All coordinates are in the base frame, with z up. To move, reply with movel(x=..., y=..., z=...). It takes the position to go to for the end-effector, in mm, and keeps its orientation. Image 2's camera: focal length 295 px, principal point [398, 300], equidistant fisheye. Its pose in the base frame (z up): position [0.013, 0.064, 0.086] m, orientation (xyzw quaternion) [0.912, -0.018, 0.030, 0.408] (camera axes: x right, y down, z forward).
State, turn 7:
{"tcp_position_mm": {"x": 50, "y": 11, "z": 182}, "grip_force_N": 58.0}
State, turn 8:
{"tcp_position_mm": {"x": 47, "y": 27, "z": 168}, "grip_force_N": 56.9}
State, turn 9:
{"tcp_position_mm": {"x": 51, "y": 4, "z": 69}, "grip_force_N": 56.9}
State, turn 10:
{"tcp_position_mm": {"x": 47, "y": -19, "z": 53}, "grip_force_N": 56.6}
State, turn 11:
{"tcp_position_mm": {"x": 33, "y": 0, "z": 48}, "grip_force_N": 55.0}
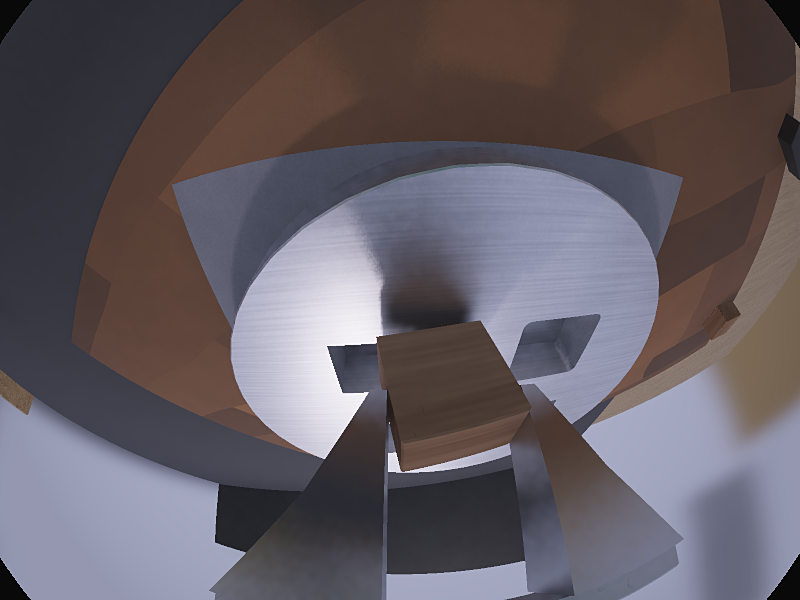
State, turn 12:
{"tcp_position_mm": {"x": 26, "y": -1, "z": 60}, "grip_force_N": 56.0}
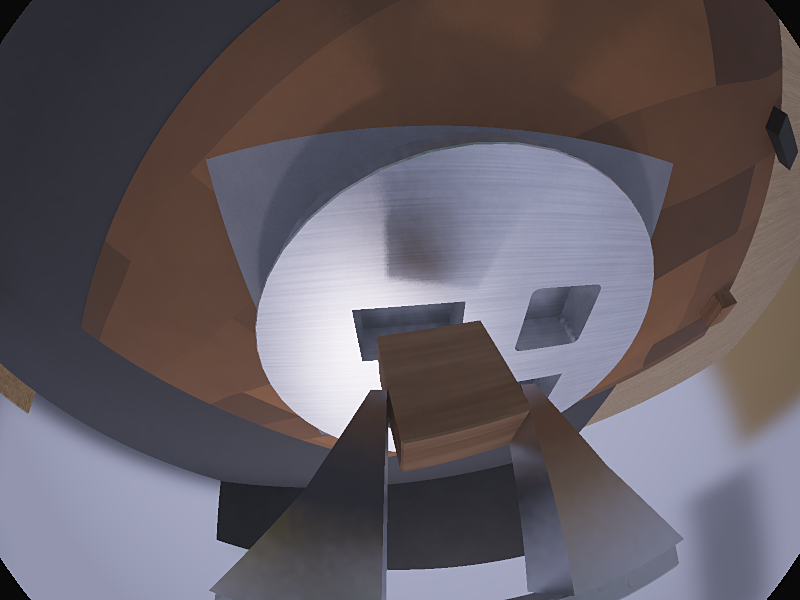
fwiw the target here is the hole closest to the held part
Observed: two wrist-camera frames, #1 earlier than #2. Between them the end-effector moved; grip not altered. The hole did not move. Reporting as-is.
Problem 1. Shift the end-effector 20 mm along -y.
movel(x=26, y=-21, z=60)

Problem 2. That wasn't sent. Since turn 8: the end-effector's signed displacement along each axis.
{"x": -21, "y": -28, "z": -108}

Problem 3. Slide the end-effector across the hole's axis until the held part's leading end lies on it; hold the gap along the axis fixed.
movel(x=23, y=-11, z=62)
